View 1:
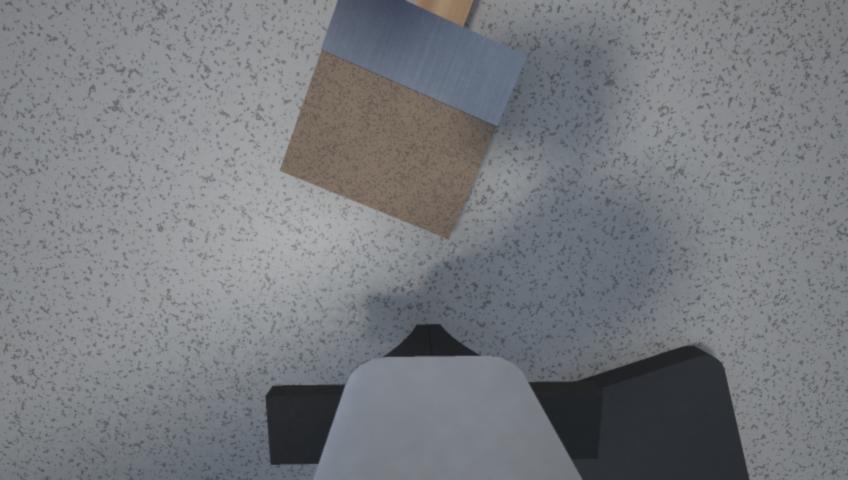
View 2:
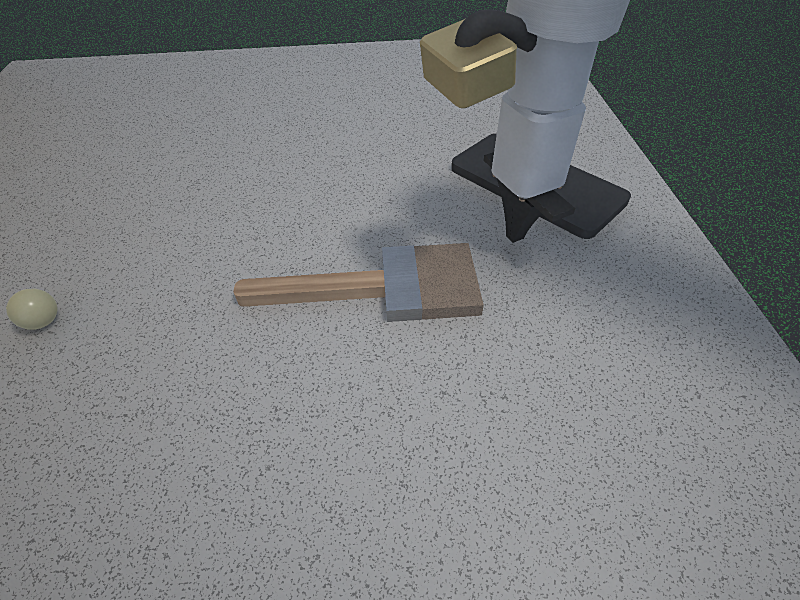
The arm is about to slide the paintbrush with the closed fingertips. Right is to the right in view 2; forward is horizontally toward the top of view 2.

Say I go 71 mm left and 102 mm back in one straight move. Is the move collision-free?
No.
